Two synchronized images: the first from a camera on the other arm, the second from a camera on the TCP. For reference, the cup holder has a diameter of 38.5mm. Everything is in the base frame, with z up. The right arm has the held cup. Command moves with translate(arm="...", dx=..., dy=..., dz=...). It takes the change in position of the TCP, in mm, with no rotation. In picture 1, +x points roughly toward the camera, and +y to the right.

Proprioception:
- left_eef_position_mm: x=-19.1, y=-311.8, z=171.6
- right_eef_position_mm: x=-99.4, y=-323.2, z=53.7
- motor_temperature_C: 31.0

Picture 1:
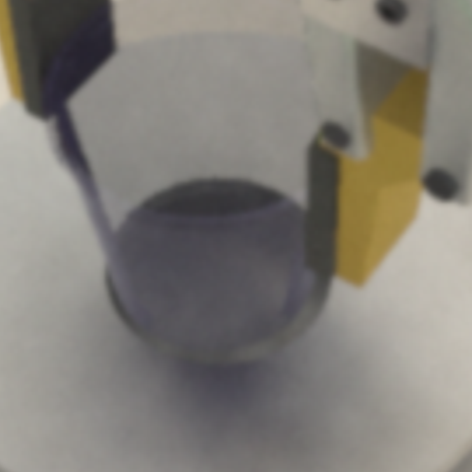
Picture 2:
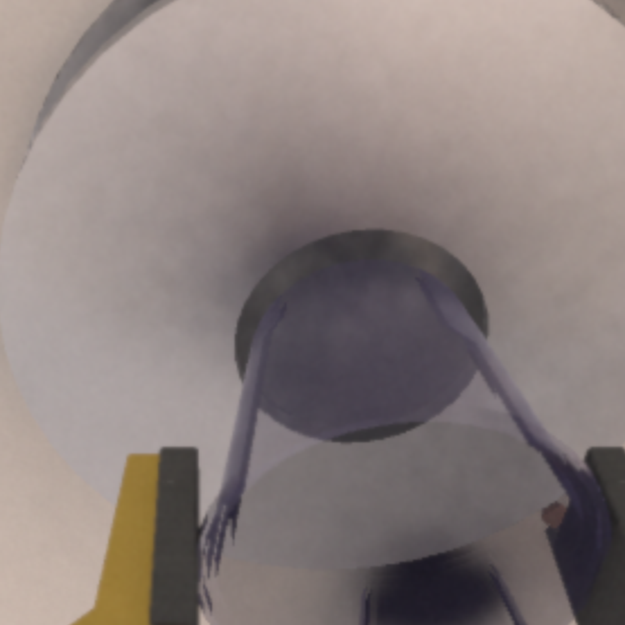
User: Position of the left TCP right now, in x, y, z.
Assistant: x=-19.1, y=-311.8, z=171.6

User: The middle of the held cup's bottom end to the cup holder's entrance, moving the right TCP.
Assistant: translate(arm="right", dx=-1.0, dy=0.8, dz=-1.6)
